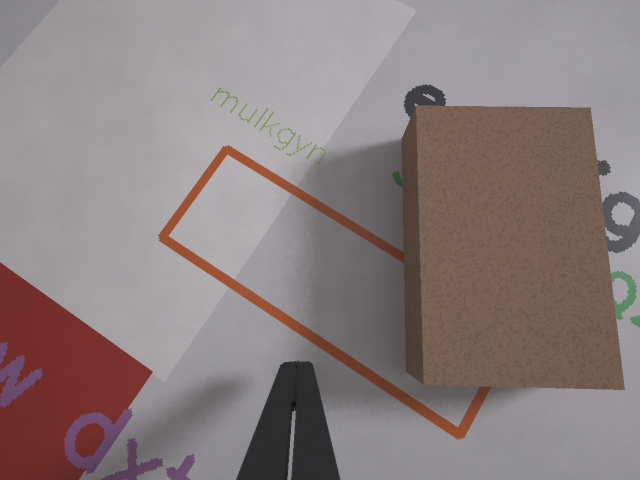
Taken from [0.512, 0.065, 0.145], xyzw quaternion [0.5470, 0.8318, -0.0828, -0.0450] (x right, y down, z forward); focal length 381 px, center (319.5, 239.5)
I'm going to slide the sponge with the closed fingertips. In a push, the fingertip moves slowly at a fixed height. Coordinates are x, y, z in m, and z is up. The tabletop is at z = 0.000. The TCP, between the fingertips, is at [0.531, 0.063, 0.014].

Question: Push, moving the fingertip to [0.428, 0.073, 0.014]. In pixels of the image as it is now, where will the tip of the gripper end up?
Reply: [434, 109]

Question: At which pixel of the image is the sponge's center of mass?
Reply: [495, 244]

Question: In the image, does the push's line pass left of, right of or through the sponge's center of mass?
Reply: Left of it

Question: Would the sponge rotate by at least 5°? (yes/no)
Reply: yes

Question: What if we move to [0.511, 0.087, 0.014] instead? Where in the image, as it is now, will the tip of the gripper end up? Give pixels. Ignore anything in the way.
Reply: [386, 336]

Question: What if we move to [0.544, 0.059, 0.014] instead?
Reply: [267, 397]

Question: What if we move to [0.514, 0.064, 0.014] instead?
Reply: [318, 317]

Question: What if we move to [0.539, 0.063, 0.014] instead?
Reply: [287, 389]
